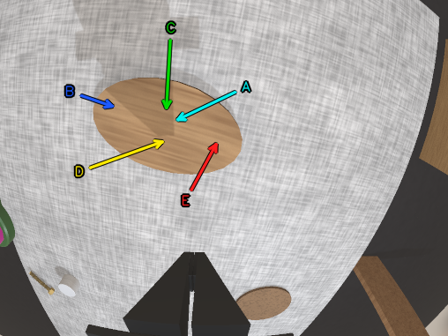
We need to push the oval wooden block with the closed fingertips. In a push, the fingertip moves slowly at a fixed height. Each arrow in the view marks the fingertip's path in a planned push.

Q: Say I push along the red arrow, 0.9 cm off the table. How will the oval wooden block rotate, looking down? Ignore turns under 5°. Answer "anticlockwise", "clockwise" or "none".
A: anticlockwise
